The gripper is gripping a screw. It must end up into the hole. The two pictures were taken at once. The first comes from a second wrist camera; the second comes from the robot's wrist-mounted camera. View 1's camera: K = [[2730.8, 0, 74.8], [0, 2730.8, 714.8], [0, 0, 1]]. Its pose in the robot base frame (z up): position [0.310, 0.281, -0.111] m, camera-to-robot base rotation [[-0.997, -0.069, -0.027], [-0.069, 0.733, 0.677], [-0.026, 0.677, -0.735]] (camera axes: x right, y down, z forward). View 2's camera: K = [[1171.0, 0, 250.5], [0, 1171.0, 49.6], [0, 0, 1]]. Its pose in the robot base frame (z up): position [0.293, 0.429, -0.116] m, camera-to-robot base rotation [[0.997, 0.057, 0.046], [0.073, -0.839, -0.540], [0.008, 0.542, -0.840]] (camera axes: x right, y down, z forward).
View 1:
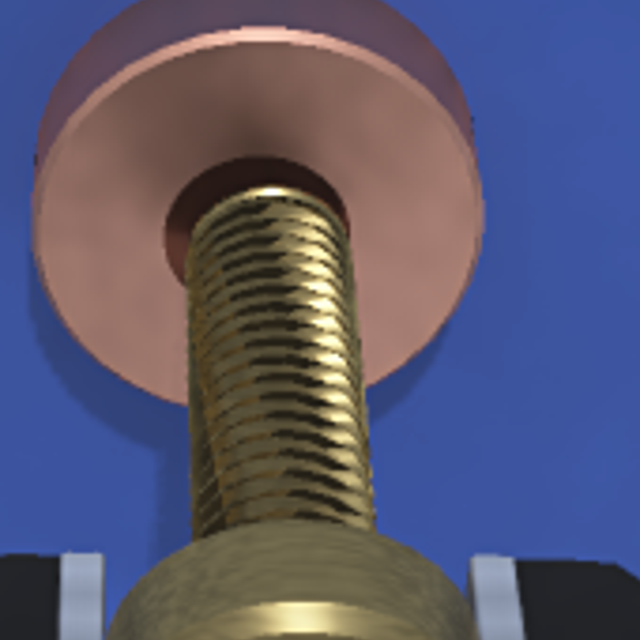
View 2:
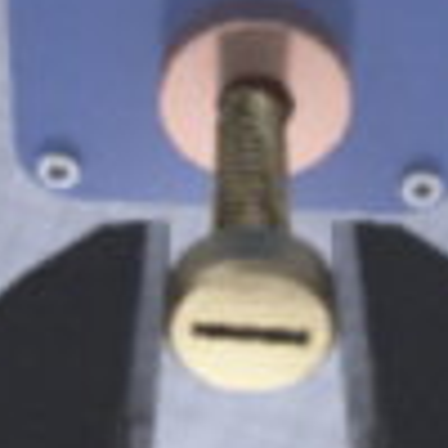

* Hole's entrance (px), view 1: (256, 237)
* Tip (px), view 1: (268, 251)
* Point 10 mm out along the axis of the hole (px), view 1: (261, 358)
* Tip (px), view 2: (251, 118)
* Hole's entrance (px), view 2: (255, 106)
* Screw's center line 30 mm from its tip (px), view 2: (251, 305)
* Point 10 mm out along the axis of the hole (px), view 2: (256, 161)
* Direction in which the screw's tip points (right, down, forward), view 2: [0.00, -0.50, 0.86]
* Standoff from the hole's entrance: 2 mm
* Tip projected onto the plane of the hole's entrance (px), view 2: (250, 108)
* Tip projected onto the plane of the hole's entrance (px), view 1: (267, 231)
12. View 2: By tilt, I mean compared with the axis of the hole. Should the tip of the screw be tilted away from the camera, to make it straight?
No
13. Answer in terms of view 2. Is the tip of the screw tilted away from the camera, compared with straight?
Yes
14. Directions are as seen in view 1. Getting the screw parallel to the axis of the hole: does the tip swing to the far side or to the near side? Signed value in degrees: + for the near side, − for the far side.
-3
